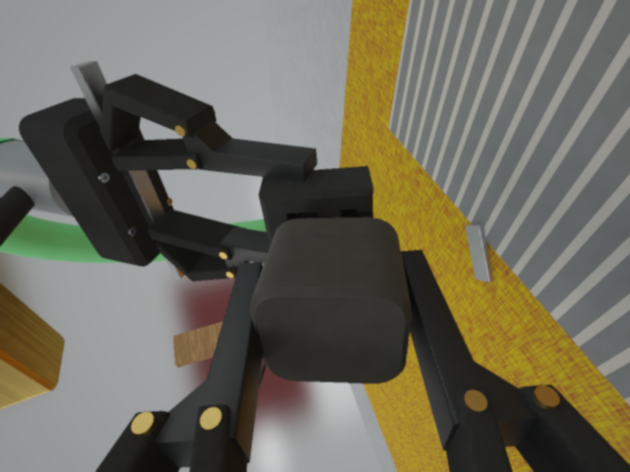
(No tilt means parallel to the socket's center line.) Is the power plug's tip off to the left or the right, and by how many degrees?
The right, 5°

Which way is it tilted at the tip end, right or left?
right

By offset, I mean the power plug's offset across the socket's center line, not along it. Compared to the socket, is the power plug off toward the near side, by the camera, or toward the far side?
Toward the near side, 1.0 mm.

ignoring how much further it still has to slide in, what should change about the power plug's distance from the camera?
make it farther

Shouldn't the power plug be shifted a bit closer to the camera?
No

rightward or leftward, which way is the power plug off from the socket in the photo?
rightward

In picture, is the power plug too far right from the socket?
Yes

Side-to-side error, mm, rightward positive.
6.0 mm

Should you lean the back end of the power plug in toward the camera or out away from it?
away

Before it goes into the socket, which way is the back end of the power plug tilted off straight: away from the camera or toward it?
The back end is tilted 4° toward the camera.

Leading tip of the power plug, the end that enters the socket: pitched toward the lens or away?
Away
